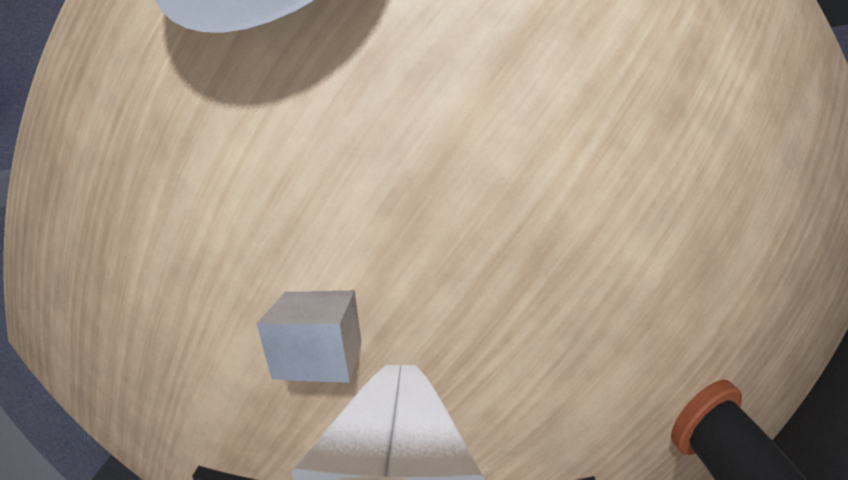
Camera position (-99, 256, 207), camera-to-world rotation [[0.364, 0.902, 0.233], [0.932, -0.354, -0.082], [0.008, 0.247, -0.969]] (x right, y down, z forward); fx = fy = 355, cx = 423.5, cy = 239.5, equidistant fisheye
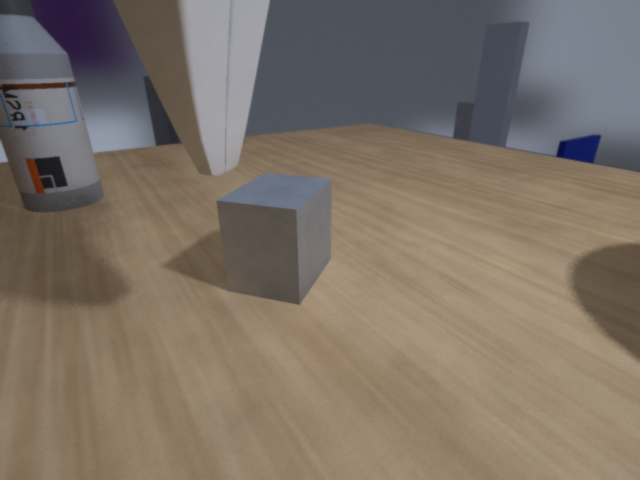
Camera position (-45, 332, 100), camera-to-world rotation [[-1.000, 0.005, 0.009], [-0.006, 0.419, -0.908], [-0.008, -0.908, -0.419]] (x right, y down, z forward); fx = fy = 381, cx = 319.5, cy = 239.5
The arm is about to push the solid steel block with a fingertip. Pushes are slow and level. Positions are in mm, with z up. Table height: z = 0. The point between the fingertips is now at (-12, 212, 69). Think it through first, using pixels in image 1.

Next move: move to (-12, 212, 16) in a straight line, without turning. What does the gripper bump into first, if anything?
Path of the gripper's tip: (400, 368) to (405, 317)
Height above the table: 69 mm to 16 mm
Nothing is in the way.
Answer: Nothing
